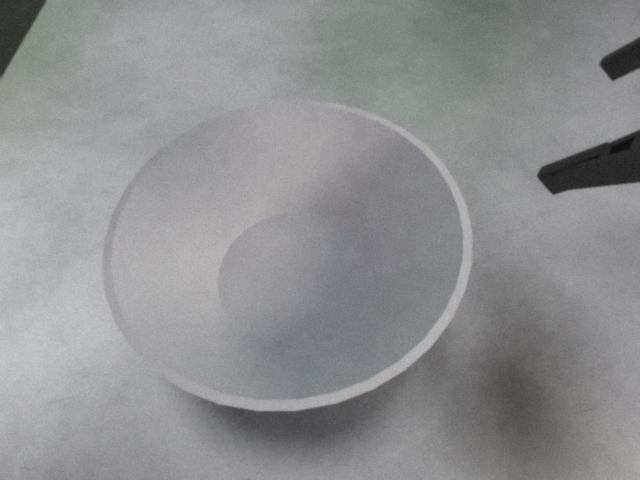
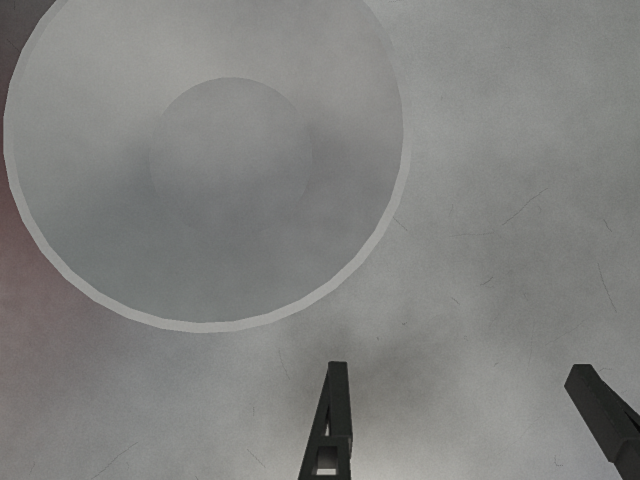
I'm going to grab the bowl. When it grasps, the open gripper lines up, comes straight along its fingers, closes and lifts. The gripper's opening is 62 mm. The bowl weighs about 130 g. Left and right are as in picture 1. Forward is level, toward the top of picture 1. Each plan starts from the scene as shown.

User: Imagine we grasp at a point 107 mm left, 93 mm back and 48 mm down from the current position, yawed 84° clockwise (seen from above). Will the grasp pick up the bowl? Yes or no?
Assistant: No

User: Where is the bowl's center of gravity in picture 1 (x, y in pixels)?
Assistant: [292, 257]

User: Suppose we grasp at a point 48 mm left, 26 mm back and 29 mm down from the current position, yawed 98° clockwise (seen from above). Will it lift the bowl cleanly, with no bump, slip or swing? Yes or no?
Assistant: No
